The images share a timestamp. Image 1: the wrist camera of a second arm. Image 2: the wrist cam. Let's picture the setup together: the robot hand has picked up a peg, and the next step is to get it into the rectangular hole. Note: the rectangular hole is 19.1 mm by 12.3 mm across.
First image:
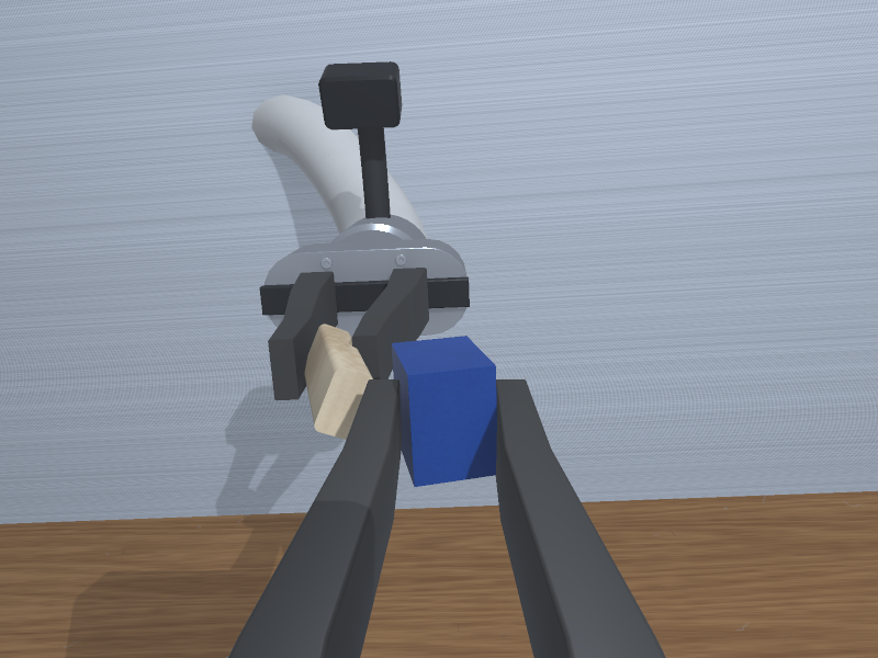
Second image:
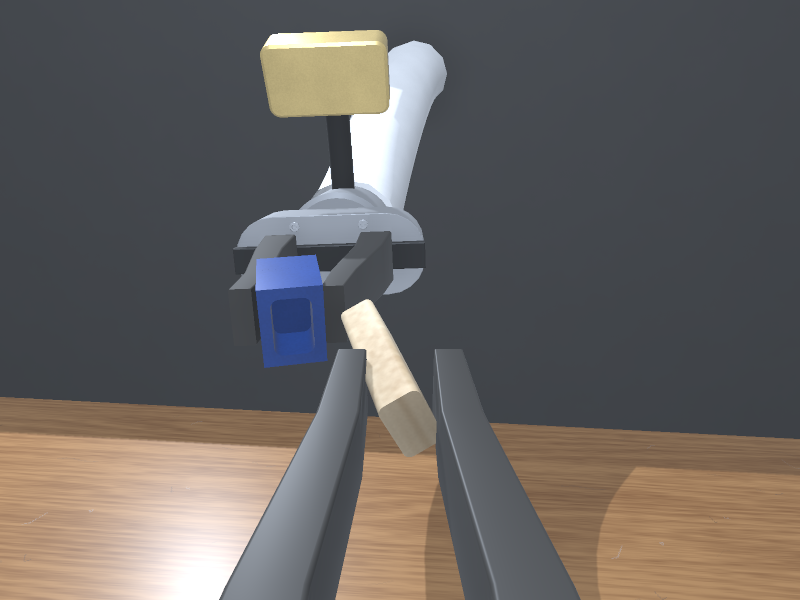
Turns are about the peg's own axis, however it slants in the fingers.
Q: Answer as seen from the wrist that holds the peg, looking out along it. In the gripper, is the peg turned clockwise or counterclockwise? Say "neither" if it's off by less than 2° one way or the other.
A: counterclockwise
